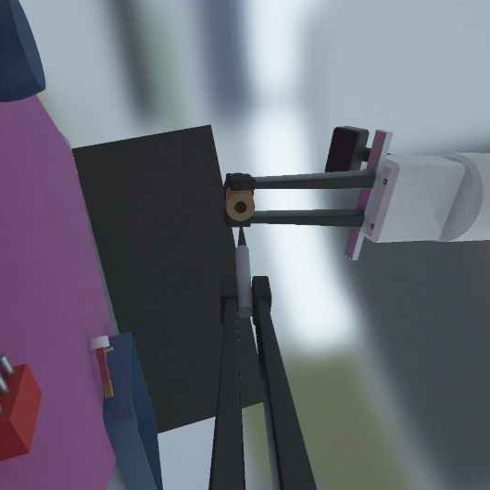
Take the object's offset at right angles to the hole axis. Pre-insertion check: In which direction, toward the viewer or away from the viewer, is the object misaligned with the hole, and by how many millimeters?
Away from the viewer, 1.1 mm
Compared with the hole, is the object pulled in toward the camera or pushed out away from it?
Pushed out
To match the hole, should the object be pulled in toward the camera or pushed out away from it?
Pulled in
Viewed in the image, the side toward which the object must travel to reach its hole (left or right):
Right
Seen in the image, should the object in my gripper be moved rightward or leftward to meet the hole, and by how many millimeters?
Rightward, 1.1 mm
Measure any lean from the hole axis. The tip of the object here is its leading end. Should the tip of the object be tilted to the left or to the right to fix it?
The tip should be tilted to the left.
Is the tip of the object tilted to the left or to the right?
The tip is tilted to the right.
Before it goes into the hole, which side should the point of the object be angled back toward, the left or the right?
It should be angled back toward the left.
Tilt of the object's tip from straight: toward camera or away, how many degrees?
Toward, 9°
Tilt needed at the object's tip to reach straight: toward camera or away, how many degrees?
Away, 9°
